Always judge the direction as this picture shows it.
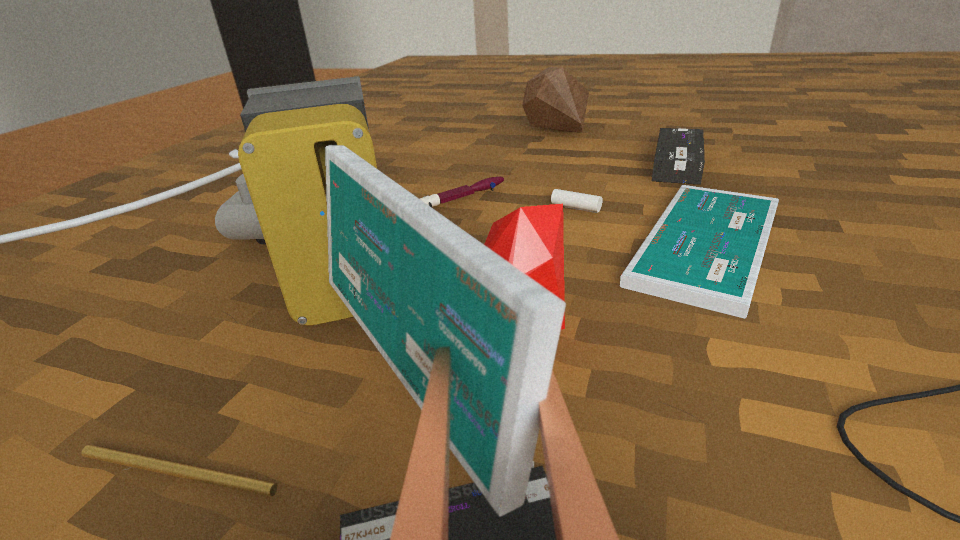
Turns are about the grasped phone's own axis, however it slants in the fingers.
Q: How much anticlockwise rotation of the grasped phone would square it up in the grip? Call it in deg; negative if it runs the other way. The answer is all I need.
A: 11.4

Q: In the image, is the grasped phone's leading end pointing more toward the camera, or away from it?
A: Away

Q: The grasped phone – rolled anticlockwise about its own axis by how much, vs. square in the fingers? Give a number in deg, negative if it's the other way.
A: -11.4
